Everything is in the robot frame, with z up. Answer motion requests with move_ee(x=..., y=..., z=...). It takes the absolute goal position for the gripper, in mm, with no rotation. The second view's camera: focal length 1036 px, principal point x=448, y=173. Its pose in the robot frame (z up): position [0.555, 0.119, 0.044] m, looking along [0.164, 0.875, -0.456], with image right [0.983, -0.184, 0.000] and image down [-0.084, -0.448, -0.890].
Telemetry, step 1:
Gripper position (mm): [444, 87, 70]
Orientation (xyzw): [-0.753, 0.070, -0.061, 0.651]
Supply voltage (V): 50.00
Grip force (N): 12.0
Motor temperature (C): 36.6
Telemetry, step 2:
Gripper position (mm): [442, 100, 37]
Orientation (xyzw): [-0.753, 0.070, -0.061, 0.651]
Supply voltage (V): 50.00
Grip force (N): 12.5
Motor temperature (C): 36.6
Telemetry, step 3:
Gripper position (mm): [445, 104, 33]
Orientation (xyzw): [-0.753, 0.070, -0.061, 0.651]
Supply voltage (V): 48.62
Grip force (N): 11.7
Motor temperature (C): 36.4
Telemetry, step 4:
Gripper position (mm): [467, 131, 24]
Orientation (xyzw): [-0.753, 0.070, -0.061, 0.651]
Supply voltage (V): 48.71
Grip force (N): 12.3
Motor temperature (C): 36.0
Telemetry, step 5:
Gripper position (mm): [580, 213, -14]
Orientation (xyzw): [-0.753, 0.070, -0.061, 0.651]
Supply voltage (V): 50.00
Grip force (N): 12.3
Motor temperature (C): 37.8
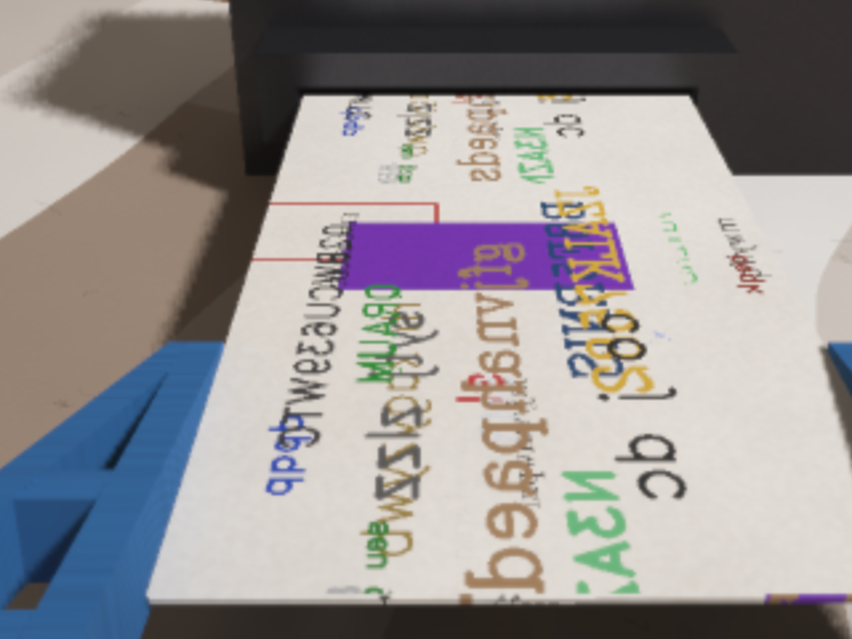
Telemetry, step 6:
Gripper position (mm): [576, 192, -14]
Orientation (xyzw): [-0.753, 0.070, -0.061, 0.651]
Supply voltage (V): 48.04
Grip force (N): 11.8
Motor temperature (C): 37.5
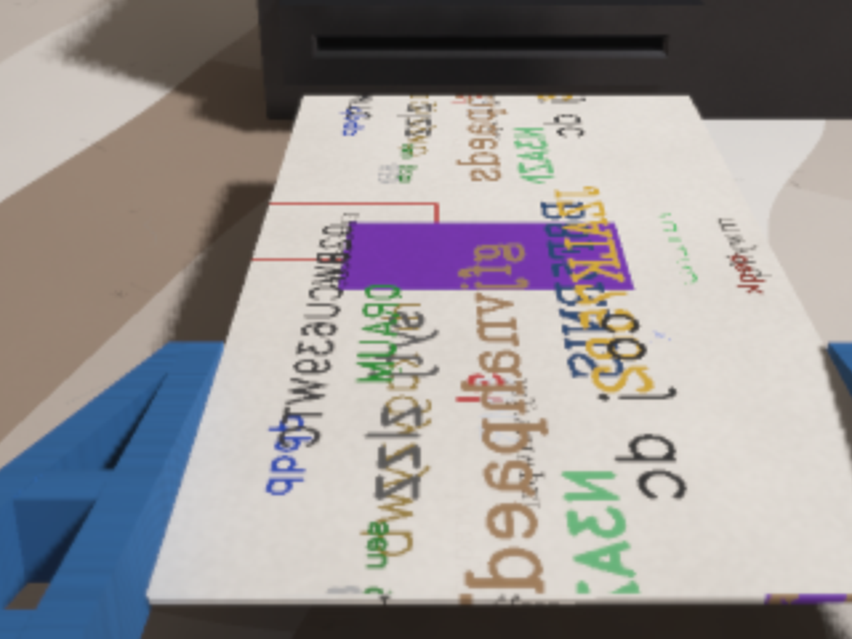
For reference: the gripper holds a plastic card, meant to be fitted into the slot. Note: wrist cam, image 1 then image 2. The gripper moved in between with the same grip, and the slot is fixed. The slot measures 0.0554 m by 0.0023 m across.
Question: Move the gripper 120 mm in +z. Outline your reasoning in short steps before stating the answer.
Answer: Now at [576, 192, -14]
Move by [0, 0, 120]
x: 576 + 0 = 576
y: 192 + 0 = 192
z: -14 + 120 = 106
=> move_ee(x=576, y=192, z=106)
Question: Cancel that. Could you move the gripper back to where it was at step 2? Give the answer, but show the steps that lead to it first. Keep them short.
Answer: Now at [576, 192, -14]
Move by [-134, -92, 51]
x: 576 - 134 = 442
y: 192 - 92 = 100
z: -14 + 51 = 37
=> move_ee(x=442, y=100, z=37)
